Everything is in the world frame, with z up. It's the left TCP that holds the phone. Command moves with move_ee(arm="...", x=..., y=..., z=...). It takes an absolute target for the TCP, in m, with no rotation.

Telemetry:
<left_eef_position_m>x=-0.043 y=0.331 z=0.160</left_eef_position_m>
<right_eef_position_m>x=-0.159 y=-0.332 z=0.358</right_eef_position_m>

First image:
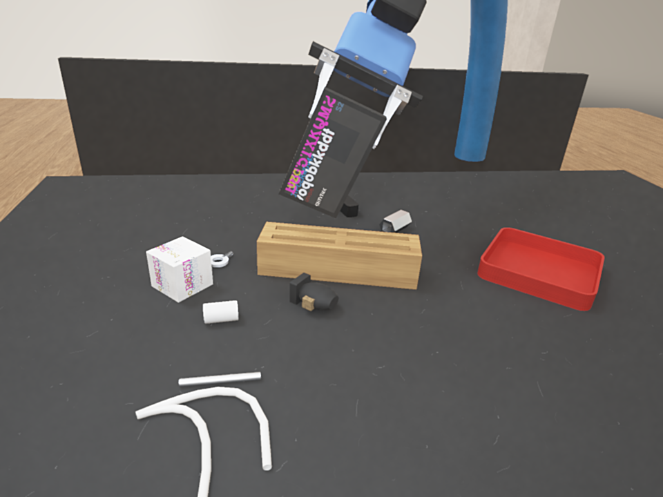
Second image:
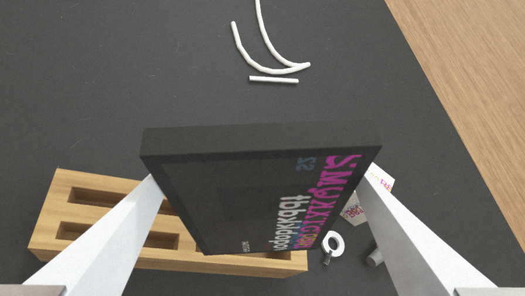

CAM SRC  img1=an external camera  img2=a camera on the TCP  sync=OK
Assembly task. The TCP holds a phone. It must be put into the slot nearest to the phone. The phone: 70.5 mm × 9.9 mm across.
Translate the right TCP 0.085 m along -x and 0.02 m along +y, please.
move_ee(arm="right", x=-0.244, y=-0.312, z=0.358)
